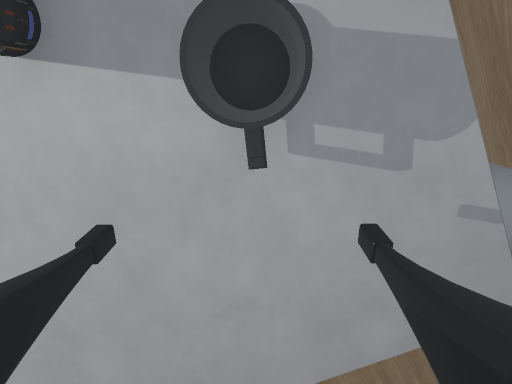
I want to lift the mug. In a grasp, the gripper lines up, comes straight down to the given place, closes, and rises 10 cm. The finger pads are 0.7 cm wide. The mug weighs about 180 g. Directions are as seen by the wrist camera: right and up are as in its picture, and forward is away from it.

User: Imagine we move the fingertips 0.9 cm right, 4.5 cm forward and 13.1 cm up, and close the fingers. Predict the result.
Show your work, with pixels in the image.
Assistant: Open fingertips: (165, 4) and (347, 2)
Their height above the table: 5.1 cm
Way in: clear.
The fingers overlap it by 3.4 cm from their tips.
They meet a corner or a slope.
That's too steep for friction to hold.
Answer: It slips out as the fingers close.

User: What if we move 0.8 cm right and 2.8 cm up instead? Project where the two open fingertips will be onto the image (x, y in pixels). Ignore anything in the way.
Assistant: (132, 170) and (375, 169)

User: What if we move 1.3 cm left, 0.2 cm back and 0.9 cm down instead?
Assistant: (83, 255) and (329, 255)

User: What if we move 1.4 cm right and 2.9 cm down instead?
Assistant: (146, 299) and (389, 299)

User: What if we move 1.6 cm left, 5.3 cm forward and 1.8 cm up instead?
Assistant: (129, 192) and (303, 192)

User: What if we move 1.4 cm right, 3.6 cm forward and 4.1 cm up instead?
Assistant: (170, 153) and (361, 152)

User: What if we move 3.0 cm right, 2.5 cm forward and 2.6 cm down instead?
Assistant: (194, 276) and (399, 276)

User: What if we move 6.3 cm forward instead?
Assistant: (160, 220) and (325, 220)
